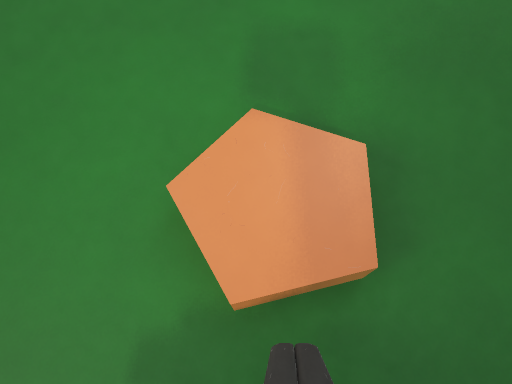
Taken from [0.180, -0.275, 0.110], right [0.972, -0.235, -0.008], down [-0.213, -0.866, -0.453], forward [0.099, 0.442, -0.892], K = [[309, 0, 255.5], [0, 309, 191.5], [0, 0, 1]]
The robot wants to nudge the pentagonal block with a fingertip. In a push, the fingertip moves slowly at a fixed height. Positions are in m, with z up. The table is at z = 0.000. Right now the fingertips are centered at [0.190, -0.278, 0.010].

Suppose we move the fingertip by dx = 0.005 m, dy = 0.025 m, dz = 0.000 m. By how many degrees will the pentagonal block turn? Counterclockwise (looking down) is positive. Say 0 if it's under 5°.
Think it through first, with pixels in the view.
The push goes from [293, 349] to [284, 261].
In the view, it goes mostly up.
The center of mass is at [276, 203].
The push's line passes through the center of mass.
Pushing up, through the center of mass, slides it with almost no turn.
Answer: 0
